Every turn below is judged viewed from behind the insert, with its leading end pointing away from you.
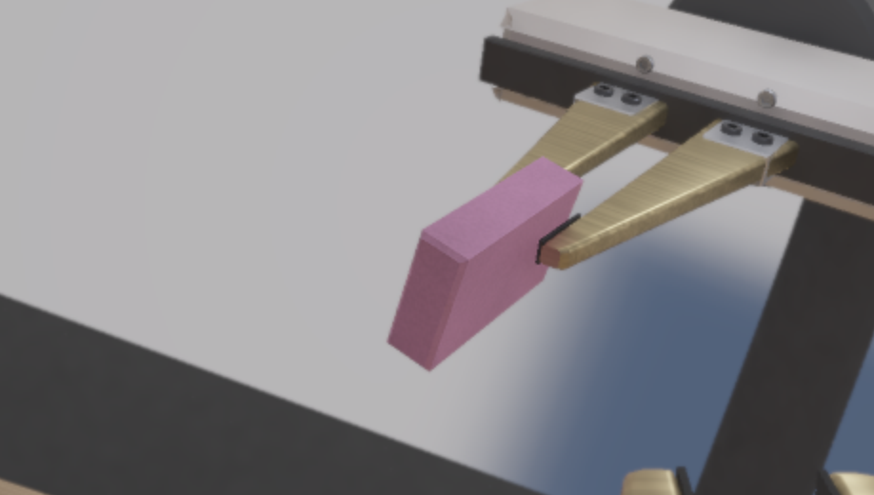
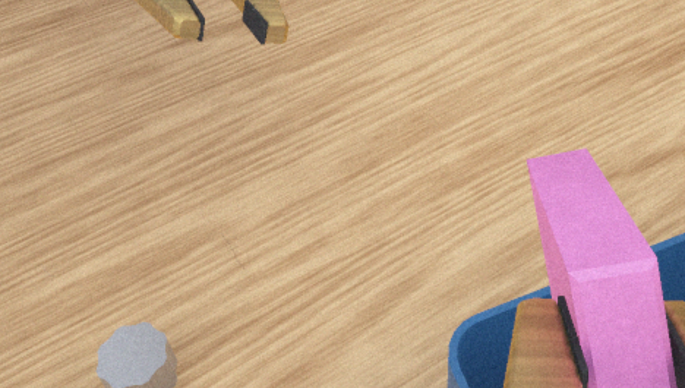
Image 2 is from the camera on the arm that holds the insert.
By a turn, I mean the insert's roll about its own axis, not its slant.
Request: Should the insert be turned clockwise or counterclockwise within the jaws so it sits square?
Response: Clockwise
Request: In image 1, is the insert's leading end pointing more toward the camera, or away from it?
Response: Toward
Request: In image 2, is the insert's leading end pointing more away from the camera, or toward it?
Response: Away
